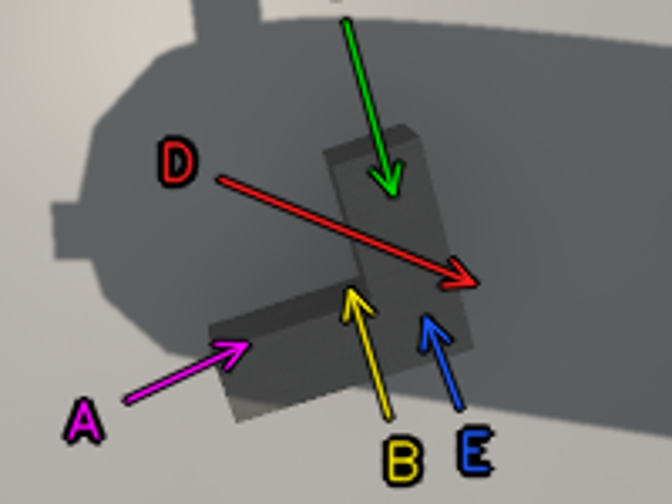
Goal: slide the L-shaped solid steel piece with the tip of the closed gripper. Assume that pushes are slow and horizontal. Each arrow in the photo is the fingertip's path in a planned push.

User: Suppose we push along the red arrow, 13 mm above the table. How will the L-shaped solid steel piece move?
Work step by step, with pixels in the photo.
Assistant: The push goes from (220, 179) to (472, 283).
In the photo, it goes mostly right.
The center of mass is at (354, 293).
The push's line passes above the center of mass.
Pushing right, above the center of mass, turns it clockwise.
Answer: It slides, and turns clockwise by about 55° (seen from above).
